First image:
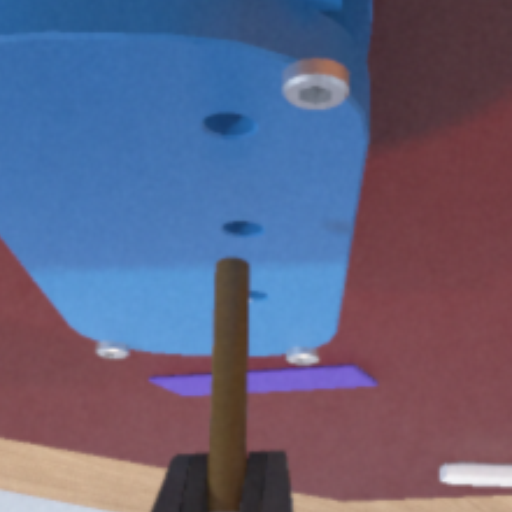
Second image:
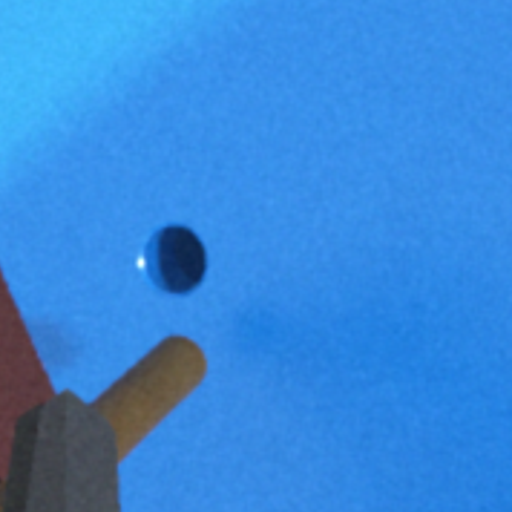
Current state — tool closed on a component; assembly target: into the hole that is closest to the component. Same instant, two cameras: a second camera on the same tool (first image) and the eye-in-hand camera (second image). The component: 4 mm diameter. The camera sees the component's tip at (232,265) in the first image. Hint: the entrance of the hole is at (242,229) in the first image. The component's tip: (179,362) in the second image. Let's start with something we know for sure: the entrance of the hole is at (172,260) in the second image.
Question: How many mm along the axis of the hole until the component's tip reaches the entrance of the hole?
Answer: 7.1 mm
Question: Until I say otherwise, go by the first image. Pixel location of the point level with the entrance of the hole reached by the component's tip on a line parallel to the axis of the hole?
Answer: (235,207)
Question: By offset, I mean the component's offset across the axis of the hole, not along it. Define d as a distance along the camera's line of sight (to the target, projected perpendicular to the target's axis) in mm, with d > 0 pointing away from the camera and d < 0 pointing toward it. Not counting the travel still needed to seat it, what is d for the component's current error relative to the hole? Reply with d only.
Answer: -7.0
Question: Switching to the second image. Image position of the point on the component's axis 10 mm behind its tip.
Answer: (124,414)
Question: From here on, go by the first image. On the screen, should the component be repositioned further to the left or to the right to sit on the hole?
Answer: It should be repositioned further to the right.
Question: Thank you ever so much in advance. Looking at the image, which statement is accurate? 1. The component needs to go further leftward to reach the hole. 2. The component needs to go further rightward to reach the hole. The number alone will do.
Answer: 2
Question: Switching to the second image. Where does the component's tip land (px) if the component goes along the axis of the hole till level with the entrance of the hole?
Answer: (218,346)
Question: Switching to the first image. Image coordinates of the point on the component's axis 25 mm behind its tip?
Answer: (227,475)
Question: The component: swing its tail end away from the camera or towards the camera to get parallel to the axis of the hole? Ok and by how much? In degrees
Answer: away, 9.4 degrees
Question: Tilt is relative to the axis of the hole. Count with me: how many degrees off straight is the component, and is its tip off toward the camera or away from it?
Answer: 9.4 degrees, away from the camera.
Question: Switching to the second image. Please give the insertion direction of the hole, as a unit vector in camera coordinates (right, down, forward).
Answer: [0.45, -0.17, 0.88]
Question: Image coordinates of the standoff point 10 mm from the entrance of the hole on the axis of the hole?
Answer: (113,278)
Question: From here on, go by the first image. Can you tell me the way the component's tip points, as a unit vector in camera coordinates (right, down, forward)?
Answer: [0.01, -0.94, 0.34]
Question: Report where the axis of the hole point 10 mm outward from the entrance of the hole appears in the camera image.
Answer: (239,308)
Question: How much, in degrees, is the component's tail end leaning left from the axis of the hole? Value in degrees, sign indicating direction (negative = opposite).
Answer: -1.1
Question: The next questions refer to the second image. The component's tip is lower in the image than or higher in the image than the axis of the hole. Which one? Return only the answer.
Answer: lower
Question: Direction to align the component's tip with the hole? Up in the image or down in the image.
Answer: up
